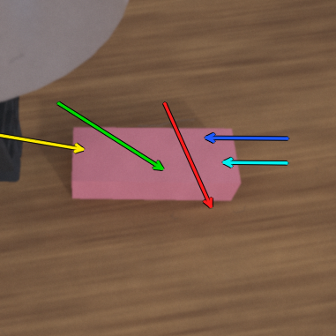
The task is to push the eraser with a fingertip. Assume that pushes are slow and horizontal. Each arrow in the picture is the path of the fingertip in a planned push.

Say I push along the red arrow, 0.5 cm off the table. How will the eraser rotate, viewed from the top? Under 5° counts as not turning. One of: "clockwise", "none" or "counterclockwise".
clockwise
